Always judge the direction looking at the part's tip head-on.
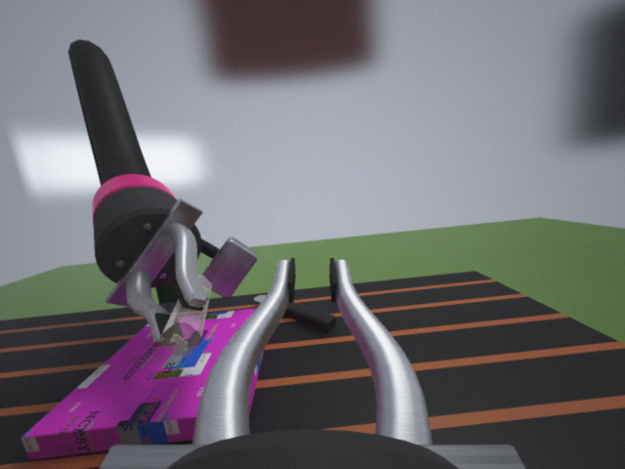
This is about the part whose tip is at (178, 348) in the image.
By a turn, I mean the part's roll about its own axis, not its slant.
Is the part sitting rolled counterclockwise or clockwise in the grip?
Clockwise
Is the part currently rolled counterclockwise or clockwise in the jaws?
Clockwise
